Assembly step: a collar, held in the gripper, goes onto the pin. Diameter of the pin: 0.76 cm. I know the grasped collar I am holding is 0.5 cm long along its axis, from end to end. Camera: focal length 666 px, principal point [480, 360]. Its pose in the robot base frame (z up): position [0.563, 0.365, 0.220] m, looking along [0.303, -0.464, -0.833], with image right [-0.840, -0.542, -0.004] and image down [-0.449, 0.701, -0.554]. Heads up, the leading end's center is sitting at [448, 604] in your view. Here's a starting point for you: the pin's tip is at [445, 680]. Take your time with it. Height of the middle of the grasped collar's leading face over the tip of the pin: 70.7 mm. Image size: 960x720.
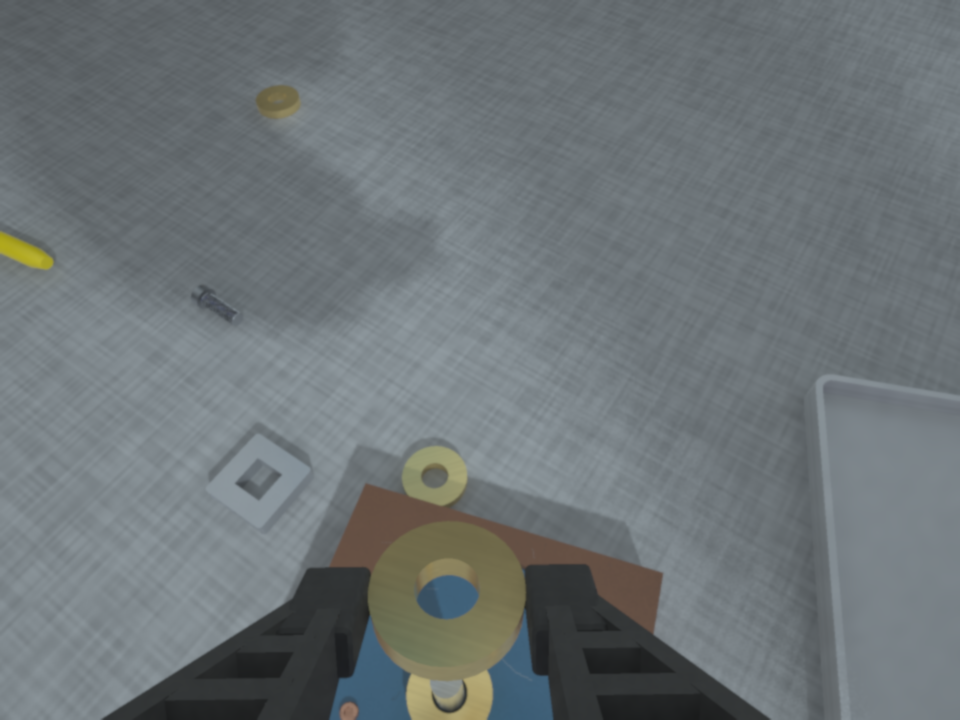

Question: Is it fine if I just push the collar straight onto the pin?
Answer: No. Tilt the collar's back end 15 deg down in the image, pivoting on its leading end. Shift the collar 3.7 mm left. Then slide it straight on.

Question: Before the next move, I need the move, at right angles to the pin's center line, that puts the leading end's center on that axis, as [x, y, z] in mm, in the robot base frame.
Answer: [2.8, 2.4, 0.0]

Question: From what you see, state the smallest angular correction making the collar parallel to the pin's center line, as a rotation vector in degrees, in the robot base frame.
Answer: [-13, -8, 0]

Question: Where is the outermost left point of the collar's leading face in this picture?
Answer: [372, 603]

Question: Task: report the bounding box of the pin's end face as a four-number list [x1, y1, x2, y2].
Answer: [429, 663, 461, 698]

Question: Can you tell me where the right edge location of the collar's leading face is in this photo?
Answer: [524, 604]

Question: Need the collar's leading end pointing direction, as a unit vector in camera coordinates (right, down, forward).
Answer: [0.00, 0.75, 0.67]

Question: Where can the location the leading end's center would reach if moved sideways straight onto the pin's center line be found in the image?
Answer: [423, 607]

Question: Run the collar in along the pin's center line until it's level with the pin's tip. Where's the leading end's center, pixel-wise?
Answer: [461, 678]
